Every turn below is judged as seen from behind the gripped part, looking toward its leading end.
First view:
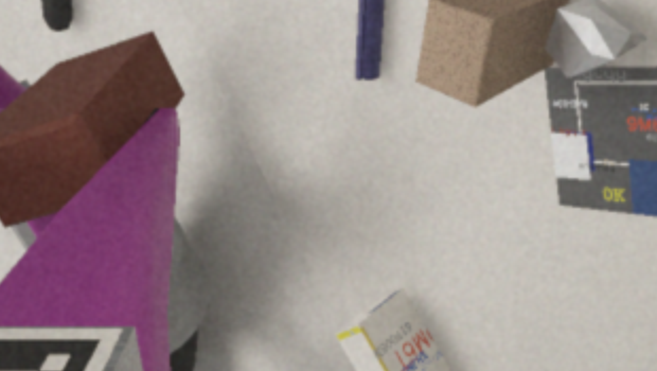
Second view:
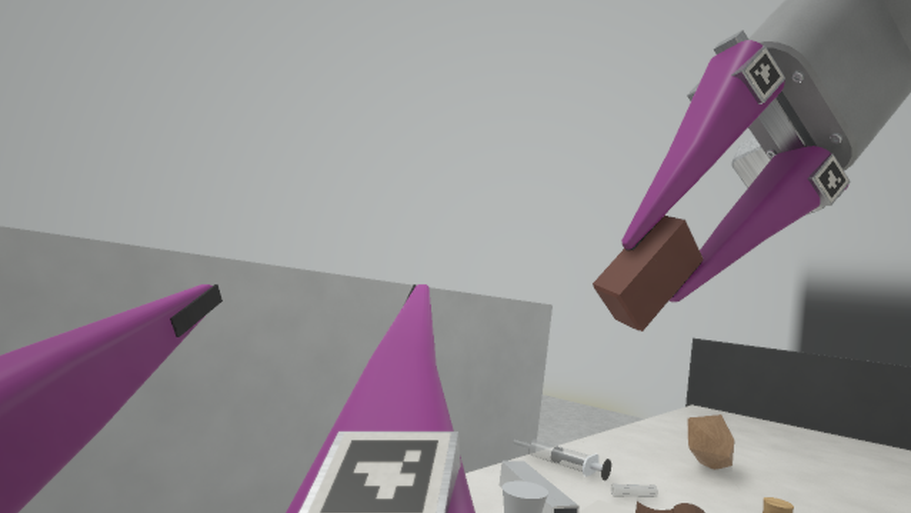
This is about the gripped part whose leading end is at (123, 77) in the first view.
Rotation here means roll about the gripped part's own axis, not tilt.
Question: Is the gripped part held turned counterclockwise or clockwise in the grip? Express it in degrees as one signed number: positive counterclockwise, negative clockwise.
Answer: 19

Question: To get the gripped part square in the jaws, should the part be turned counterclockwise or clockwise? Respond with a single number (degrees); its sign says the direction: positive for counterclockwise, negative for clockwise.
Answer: -19
